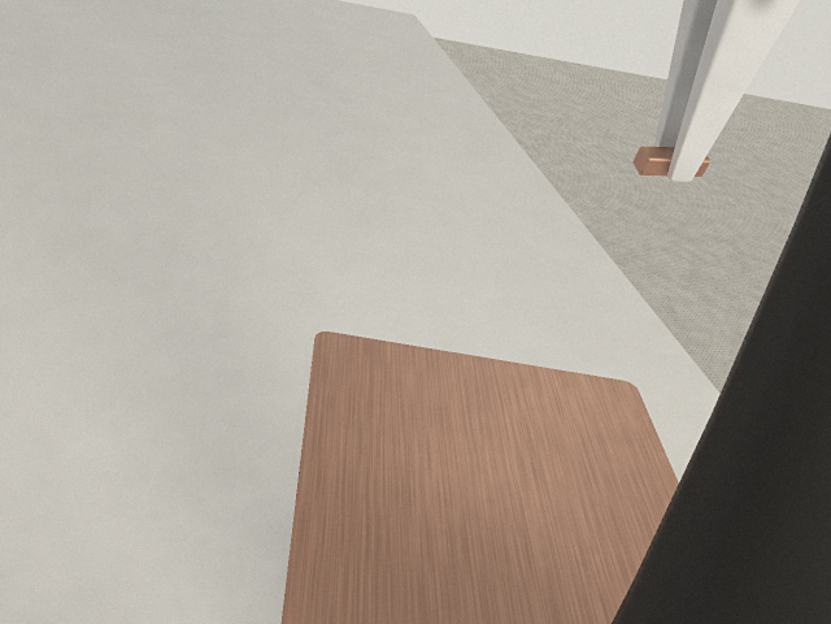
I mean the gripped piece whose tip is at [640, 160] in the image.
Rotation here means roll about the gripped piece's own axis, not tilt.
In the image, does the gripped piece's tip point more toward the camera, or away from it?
Toward
